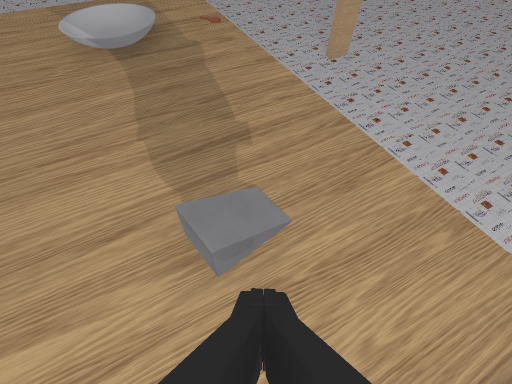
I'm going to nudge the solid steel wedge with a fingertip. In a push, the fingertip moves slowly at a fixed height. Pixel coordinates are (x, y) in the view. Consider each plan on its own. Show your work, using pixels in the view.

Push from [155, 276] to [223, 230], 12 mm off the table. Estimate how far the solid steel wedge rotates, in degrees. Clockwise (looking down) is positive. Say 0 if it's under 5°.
Center of mass: [227, 226]
The line of the push goes through the center of mass.
That leaves almost no lever to turn it.
Answer: 0

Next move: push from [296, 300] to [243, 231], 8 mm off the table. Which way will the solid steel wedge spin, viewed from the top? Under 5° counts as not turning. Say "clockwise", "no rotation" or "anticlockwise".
Center of mass: [227, 226]
Looking along the push, its line passes 9 mm right of the center of mass.
Pushing on the right turns it counterclockwise.
Answer: anticlockwise

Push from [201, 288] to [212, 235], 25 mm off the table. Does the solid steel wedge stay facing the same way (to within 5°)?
Center of mass: [227, 226]
Looking along the push, its line passes 7 mm left of the center of mass.
The fingertip meets that side 45° from head-on, so it slides along it, and the force ends up near the center of mass.
Answer: Yes
